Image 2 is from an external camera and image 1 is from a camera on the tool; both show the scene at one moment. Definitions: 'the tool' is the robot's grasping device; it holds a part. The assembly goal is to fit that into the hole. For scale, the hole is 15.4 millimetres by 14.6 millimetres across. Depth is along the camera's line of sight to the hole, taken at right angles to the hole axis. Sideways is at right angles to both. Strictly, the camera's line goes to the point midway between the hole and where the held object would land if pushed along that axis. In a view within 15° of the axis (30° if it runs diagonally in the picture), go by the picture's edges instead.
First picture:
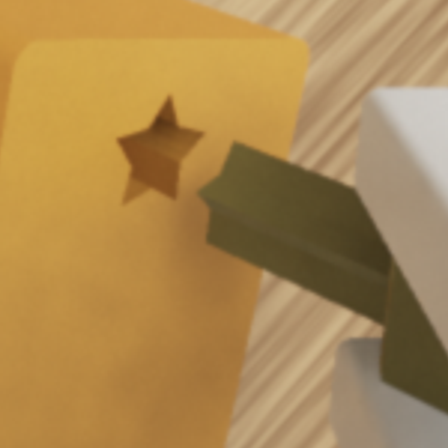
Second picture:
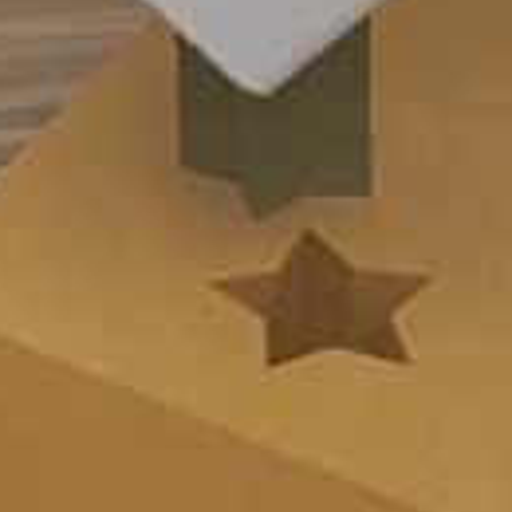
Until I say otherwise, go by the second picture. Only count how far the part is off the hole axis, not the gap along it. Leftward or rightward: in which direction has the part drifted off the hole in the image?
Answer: Leftward
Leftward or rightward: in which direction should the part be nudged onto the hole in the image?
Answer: Rightward
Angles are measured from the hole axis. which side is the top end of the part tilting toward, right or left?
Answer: left
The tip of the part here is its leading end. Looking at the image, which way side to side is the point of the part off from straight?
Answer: Right
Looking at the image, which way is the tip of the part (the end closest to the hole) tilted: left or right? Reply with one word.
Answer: right
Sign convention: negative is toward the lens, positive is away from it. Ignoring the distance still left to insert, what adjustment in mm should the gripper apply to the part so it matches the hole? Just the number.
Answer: -4.0
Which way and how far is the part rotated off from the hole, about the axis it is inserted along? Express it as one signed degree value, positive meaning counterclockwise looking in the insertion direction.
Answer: +11.7°
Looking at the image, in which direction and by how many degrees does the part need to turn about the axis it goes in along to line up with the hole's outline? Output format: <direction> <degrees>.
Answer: clockwise 11.7
